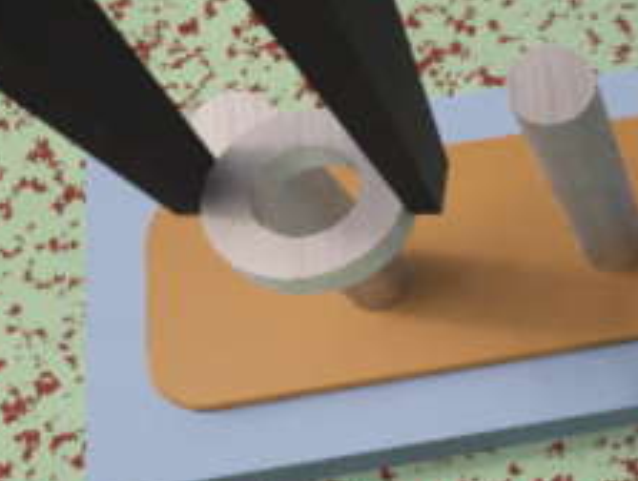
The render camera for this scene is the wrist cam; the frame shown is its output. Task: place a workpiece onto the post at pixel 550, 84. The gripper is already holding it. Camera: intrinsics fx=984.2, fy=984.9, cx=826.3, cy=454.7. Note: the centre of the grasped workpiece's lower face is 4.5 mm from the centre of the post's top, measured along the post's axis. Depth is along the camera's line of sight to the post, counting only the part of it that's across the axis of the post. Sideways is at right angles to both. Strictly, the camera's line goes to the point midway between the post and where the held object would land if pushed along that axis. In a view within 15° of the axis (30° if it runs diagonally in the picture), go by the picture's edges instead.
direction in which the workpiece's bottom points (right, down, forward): [-0.02, 0.35, 0.94]
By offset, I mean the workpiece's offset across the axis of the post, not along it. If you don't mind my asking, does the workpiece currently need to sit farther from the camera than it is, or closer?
farther
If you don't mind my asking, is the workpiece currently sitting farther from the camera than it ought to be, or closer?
closer
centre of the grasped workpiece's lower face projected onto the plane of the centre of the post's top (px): [334, 224]
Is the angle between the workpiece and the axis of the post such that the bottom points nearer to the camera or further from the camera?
nearer
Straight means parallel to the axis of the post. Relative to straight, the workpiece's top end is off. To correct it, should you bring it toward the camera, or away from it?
toward
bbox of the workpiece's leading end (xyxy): [219, 129, 419, 295]
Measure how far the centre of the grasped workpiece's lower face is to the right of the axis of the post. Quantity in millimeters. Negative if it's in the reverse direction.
-37.9
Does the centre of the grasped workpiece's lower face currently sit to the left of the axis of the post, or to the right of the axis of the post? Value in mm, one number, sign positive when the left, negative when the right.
+37.9
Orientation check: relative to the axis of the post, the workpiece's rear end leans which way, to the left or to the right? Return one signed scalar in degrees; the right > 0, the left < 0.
+3
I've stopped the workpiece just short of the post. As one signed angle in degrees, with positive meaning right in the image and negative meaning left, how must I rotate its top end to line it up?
-3°
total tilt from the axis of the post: 6°
